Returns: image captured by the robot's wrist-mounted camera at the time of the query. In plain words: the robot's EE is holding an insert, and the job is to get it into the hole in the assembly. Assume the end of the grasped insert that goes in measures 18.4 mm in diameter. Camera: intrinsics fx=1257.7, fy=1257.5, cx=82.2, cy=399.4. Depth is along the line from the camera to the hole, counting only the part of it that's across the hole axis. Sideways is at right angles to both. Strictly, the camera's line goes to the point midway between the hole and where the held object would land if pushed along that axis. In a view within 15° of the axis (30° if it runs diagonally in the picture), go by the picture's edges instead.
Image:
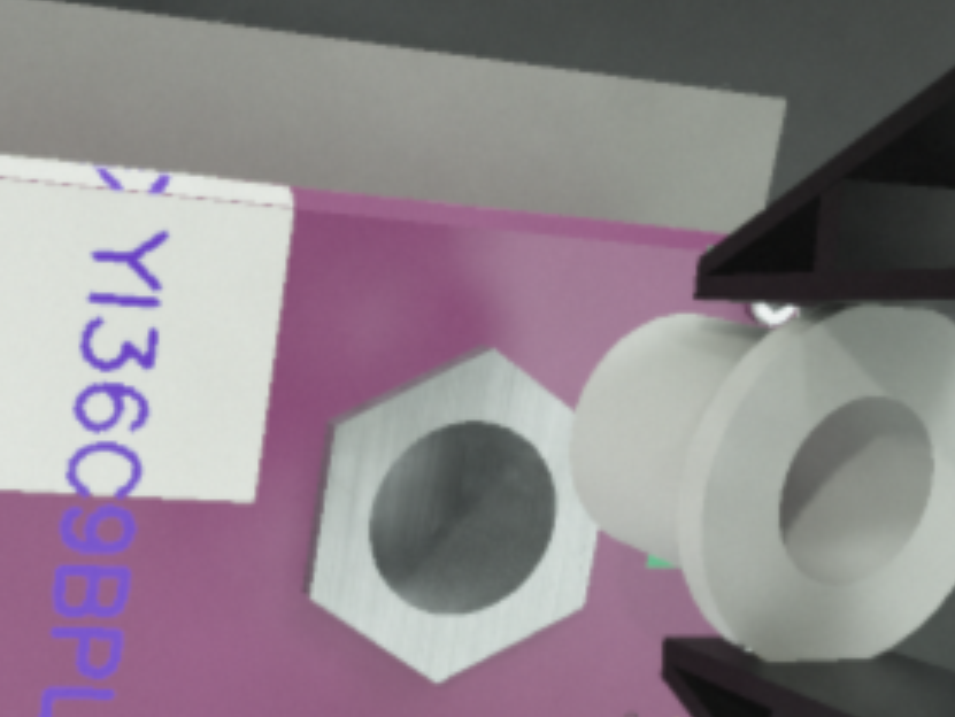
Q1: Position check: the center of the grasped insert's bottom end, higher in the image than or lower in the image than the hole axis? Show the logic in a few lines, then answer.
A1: Leading end at (670, 432), hole at (464, 520)
Gap along the axis ≈ 18.7 mm
Pushed straight in, it lands at (538, 384)
Its miss has a component of 154.3 px up in the image
Scale that way ≈ 10.95 px/mm
Offset = 154.3 / 10.95 = 14.1 mm
Answer: Higher
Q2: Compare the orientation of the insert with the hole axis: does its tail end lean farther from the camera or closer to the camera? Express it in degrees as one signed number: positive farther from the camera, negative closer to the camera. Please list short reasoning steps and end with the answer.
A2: If it were straight, the insert would be seen about 39° from end-on
It's seen about 45° from end-on
Its tail end leans 45 - 39 = 6° farther from the camera, so its leading end points closer to the camera
Answer: 6
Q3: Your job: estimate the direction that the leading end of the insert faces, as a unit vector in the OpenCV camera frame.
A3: [-0.30, -0.21, 0.93]
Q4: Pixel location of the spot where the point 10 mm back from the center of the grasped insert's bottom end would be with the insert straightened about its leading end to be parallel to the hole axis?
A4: (762, 465)
